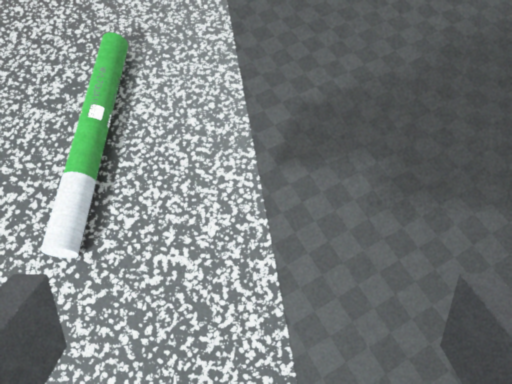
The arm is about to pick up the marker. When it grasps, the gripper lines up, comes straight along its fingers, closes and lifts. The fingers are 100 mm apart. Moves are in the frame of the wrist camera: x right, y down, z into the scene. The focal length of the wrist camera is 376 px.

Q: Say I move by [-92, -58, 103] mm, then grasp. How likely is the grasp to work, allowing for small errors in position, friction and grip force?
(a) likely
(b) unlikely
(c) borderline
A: a

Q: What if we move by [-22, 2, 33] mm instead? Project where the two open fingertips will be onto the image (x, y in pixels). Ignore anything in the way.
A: [44, 287] and [336, 286]
